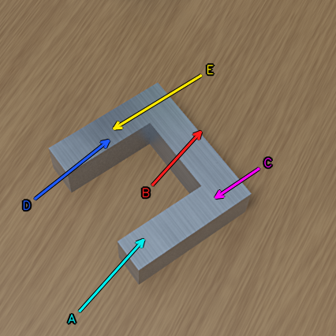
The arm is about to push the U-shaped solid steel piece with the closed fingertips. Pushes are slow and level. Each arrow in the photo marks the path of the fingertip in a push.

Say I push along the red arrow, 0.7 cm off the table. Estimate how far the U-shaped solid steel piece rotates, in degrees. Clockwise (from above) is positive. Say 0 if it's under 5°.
0
